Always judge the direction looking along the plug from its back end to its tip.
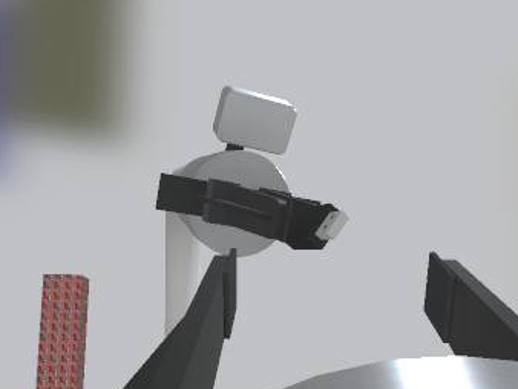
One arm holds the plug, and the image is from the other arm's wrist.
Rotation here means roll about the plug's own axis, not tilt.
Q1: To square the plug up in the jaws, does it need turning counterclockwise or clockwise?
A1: Clockwise
